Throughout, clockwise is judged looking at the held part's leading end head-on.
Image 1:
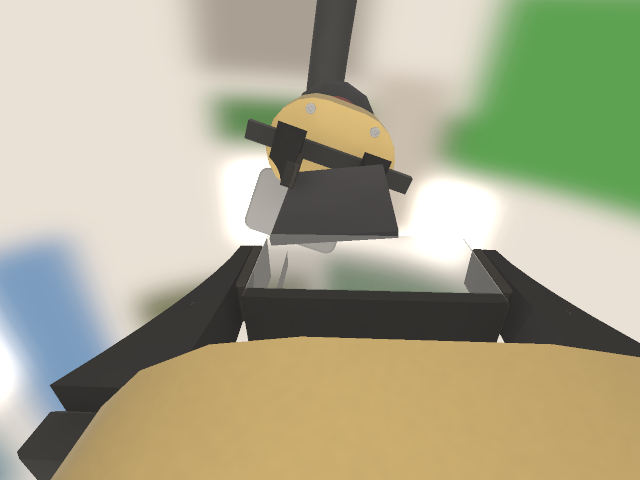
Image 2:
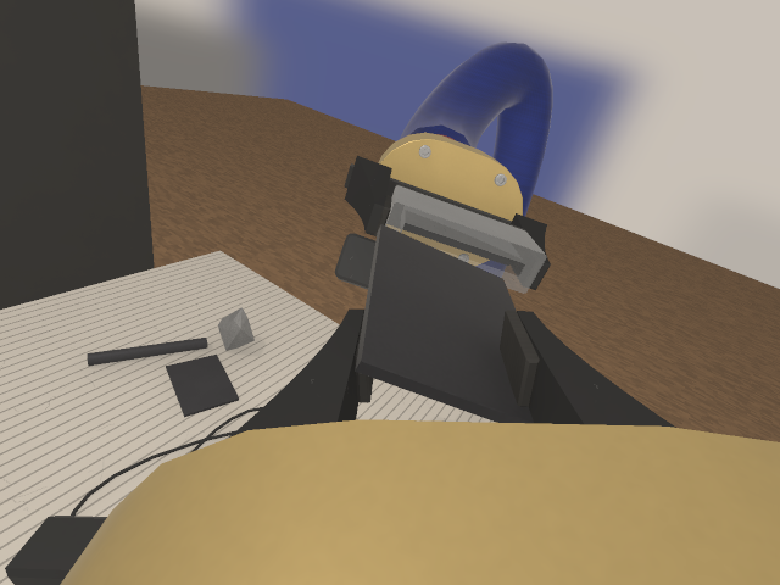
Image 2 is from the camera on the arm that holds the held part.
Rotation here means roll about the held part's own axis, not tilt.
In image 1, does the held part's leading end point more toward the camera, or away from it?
toward
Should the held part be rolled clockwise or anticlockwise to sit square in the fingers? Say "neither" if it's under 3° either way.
clockwise
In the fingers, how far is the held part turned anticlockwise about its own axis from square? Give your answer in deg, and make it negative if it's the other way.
25
